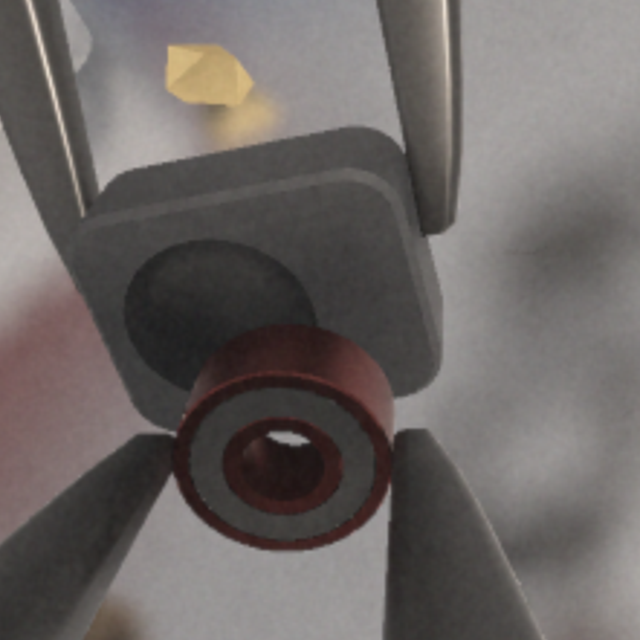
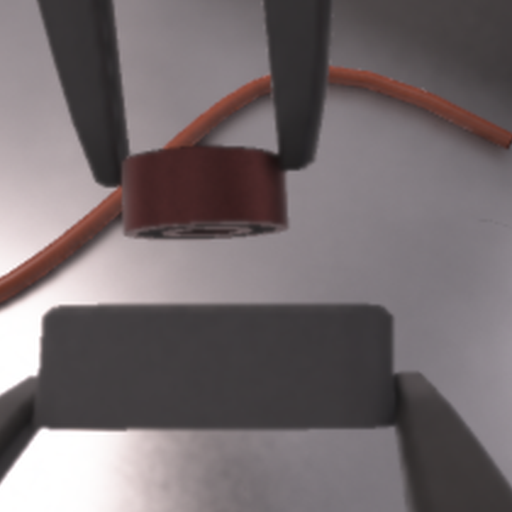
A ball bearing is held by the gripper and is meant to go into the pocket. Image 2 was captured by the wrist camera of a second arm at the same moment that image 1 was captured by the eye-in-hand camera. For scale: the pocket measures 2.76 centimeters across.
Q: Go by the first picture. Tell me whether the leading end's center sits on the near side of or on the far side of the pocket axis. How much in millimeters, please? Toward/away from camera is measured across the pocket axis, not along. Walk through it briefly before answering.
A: The first picture: leading end at [293, 412], pocket at [220, 323]
The second picture: leading end at [207, 232], pocket at [268, 314]
Let g be the gap along the axis, d the offset away from the first picture's camera, and s the offset to the right in the first picture
s ≈ 13.1 mm
In the first picture it looks 8.0 mm out along the axis: 0.59 g + 0.81 d - 0.06 s = 8.0
In the second picture it looks 13.5 mm out along the axis: 1.0 g - 0.06 d - 0.04 s = 13.5
Solving: g = 14.1 mm, d = 0.6 mm
So: Far side, 0.6 mm
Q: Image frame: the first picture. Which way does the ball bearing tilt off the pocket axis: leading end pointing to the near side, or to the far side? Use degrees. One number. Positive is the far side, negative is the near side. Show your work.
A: If it were straight, the ball bearing would be seen about 40° from end-on
It's seen about 34° from end-on
Its back end leans 40 - 34 = 6° to the near side, so its leading end points to the far side
So: +6
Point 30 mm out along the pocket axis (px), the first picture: [166, 467]
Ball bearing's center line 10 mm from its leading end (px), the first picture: [284, 458]
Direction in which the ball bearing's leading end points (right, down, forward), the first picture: [-0.04, -0.40, 0.92]
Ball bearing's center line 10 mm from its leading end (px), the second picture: [205, 172]
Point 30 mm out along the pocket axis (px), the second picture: [271, 127]
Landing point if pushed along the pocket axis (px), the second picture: [204, 317]
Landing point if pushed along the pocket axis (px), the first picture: [307, 350]
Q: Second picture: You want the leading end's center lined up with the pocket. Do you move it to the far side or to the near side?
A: Near side
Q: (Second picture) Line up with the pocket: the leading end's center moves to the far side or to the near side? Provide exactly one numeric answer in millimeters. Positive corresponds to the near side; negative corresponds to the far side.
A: +8.5
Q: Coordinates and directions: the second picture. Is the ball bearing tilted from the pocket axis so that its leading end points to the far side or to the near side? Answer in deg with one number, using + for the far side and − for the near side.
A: +4
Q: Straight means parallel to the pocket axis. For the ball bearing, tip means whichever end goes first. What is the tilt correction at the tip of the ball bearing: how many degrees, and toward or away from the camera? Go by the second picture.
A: 4° toward the camera
